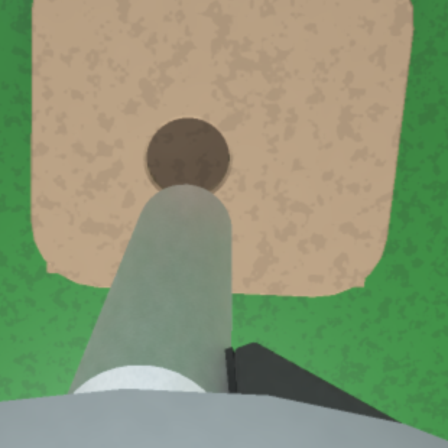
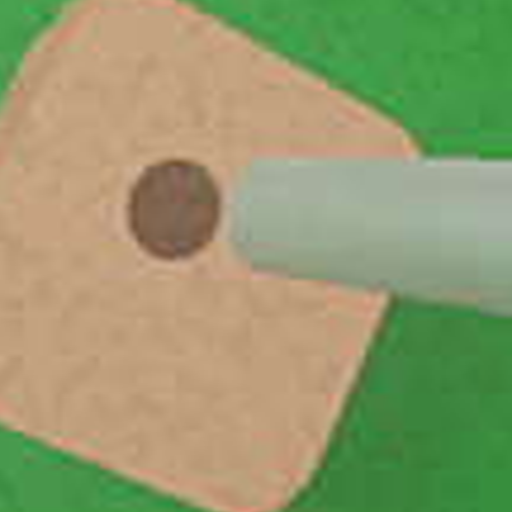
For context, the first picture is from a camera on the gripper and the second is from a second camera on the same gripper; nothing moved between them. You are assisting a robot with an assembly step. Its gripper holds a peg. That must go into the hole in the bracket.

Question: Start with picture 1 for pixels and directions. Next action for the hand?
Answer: Tilt the peg's rear end 3° right and 8° away from the camera, pivoting on its tip. Shift the peg 1 mm right. Then guide it straight in.
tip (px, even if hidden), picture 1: x=185, y=229
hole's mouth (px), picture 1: x=188, y=159
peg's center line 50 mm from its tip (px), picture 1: x=170, y=304
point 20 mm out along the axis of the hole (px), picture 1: x=189, y=186
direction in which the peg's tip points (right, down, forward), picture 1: [0.03, -0.24, 0.97]
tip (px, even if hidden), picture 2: x=269, y=215
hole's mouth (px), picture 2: x=178, y=210
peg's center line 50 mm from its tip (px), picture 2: x=479, y=234
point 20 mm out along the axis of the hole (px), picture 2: x=213, y=215
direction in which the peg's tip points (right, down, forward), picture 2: [-0.51, 0.02, 0.86]
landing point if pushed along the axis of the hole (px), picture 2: x=179, y=204
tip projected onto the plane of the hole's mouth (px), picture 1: x=182, y=160
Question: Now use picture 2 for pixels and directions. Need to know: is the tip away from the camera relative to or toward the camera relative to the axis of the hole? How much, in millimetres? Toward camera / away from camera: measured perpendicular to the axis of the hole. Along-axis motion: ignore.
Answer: 0 mm
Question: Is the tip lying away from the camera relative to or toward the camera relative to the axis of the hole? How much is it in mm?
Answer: 0 mm
